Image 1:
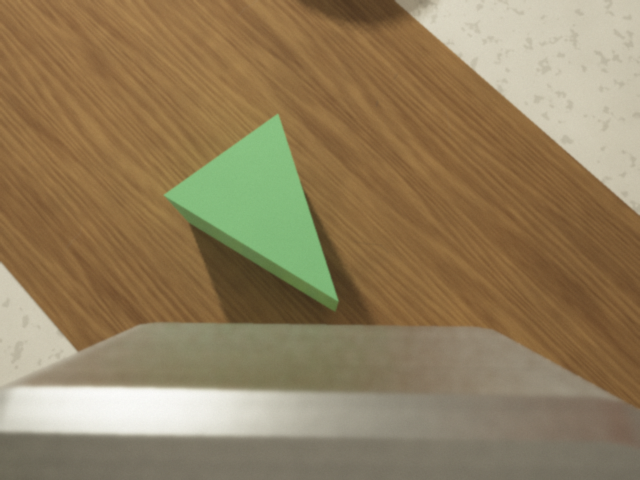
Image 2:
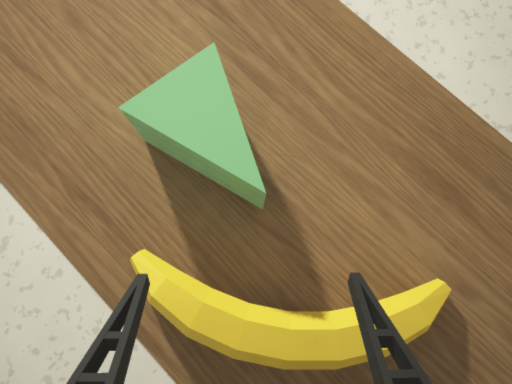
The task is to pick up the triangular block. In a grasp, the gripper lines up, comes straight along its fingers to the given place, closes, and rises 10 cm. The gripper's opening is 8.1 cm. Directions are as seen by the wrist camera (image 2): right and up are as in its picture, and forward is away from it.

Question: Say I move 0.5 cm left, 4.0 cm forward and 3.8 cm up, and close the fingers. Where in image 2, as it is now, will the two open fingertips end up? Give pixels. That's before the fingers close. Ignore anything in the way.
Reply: [163, 186] and [318, 186]

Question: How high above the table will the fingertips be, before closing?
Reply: 1.2 cm

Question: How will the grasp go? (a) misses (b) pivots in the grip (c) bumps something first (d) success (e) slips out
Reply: d

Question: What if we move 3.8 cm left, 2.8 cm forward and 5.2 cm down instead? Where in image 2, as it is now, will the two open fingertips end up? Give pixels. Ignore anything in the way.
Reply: [88, 372] and [255, 370]

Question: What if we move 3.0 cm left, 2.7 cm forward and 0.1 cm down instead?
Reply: [103, 266] and [271, 265]
